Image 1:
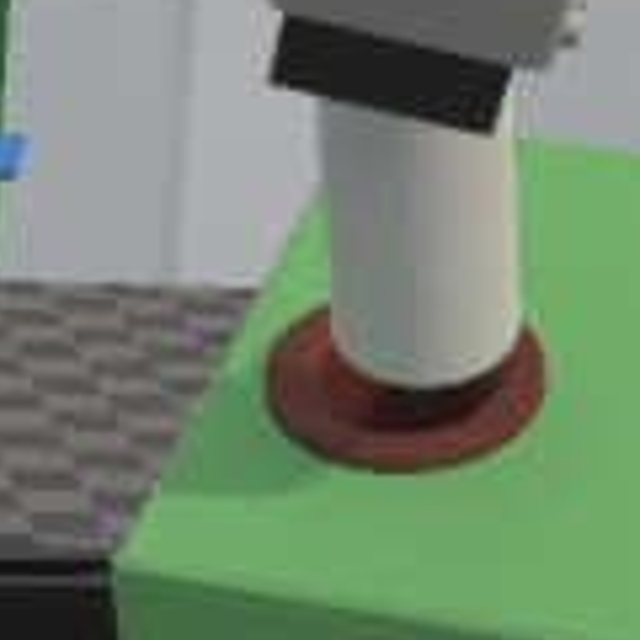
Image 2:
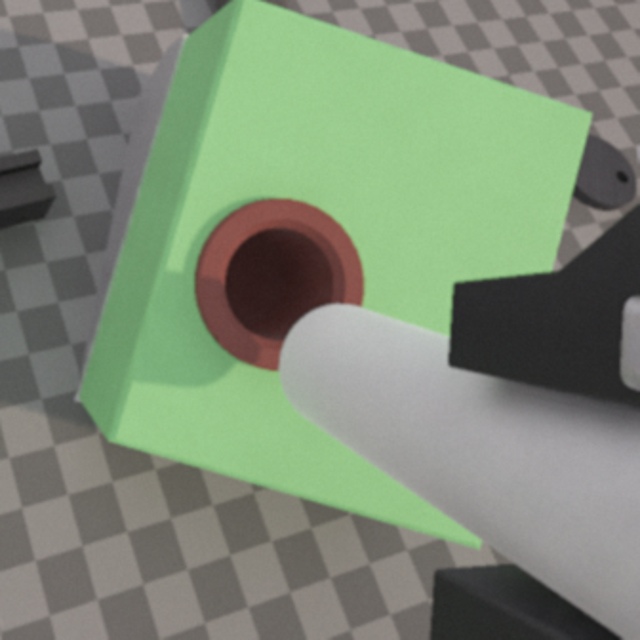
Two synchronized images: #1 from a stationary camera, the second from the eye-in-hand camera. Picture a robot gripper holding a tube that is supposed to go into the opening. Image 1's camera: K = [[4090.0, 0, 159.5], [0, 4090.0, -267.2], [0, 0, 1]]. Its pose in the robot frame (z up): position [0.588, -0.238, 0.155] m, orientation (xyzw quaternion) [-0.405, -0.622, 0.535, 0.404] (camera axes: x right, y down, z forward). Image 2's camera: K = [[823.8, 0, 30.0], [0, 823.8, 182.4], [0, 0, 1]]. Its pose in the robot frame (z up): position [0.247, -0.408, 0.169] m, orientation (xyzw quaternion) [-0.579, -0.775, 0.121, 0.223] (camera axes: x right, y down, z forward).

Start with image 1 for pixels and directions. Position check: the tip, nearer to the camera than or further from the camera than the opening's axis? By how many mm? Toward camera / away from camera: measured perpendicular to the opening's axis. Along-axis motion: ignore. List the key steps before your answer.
Image 1: tip at x=425, y=322, opening at x=404, y=366
Image 2: tip at x=339, y=366, opening at x=282, y=284
Let g be the gap along the axis, d the offset away from image 1's camera, and s the offset to the right in image 1
s ≈ 2.4 mm
In image 1 it looks 4.3 mm out along the axis: 0.79 g + 0.62 d = 4.3
In image 2 it looks 10.6 mm across the axis (down is positive): -0.98 d - 0.22 s = 10.6
Solving: g = 14.4 mm, d = -11.4 mm
So: Nearer, 11.4 mm

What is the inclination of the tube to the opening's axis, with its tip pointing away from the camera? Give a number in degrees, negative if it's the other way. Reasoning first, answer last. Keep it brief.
If it were straight, the tube would be seen about 52° from end-on
It's seen about 49° from end-on
Its tail end leans 52 - 49 = 3° nearer to the camera, so its tip points further from the camera
So: 3
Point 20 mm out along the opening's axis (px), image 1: x=393, y=211
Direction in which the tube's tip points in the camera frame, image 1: [0.08, 0.84, 0.54]
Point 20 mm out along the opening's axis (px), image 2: x=336, y=294
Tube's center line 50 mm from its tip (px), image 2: x=596, y=493
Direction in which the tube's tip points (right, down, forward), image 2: [-0.10, -0.01, 1.00]
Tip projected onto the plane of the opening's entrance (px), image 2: x=300, y=351
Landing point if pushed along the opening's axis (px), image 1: x=432, y=435
